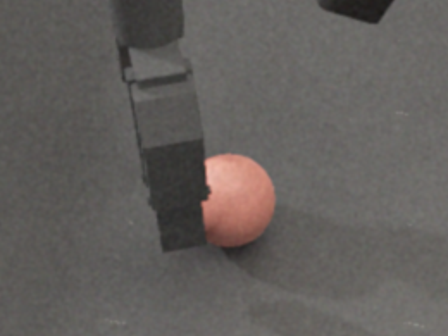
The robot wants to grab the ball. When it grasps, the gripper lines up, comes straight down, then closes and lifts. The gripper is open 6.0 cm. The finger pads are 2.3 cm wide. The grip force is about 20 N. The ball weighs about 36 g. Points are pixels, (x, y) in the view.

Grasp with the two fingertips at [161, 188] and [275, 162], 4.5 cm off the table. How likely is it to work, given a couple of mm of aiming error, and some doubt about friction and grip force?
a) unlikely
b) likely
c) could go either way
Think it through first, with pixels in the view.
Way in: clear.
The fingers overlap it by 0.3 cm from their tips.
They meet a corner or a slope.
That's too steep for friction to hold.
Answer: a
